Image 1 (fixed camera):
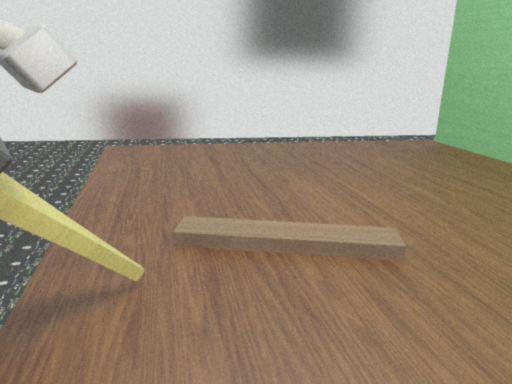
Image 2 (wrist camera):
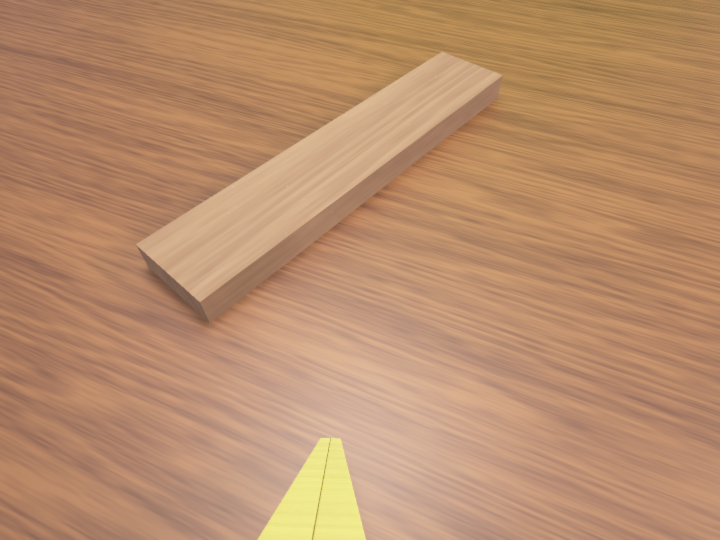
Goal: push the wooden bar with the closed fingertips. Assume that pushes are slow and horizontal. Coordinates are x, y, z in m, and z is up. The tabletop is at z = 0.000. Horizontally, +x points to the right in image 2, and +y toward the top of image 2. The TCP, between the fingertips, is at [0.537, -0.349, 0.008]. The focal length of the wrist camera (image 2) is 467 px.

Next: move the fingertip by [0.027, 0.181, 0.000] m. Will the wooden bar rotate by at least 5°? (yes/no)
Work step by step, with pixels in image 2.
The push goes from [330, 451] to [395, 101].
In image 2, it goes mostly up.
The center of mass is at [352, 156].
The push's line passes right of the center of mass.
Pushing up, right of the center of mass, turns it counterclockwise.
Answer: yes

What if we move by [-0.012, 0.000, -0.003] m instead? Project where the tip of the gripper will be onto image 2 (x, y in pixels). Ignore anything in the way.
[288, 454]

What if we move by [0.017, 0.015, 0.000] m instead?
[387, 400]
